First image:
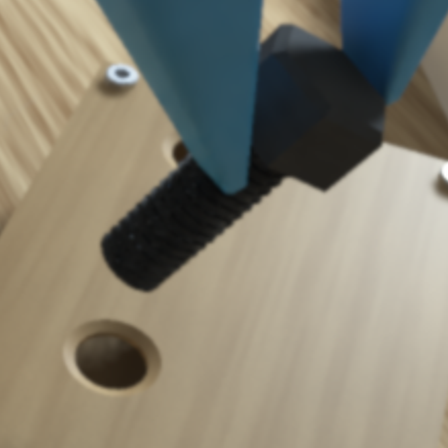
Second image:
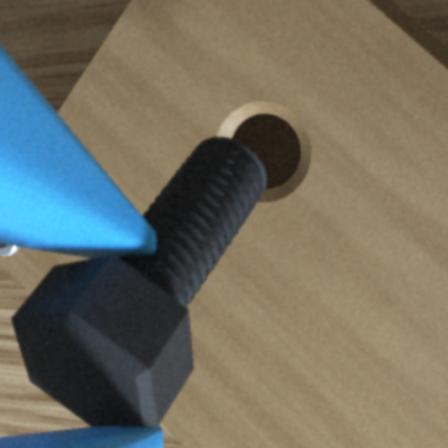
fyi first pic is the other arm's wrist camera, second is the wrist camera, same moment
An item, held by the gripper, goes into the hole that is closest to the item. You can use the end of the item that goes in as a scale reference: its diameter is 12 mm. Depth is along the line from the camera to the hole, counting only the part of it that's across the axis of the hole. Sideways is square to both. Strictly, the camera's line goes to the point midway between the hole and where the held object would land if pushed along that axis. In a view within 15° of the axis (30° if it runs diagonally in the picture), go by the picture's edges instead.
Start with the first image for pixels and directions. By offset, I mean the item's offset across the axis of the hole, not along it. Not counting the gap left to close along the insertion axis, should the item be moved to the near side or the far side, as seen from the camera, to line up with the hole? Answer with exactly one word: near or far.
near

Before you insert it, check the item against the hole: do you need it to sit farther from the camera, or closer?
Closer

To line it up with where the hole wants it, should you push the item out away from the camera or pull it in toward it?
Pull in

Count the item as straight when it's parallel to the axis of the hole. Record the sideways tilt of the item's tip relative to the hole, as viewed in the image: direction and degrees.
Left, 27°

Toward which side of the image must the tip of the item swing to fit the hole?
Right

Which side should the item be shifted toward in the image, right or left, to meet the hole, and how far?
Right, 1.5 mm
